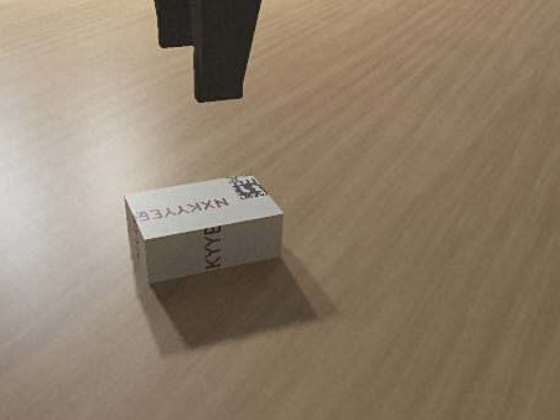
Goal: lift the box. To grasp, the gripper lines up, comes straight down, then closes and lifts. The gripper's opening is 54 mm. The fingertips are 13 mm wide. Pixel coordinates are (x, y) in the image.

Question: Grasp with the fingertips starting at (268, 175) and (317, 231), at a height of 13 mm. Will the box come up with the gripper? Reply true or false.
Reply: false
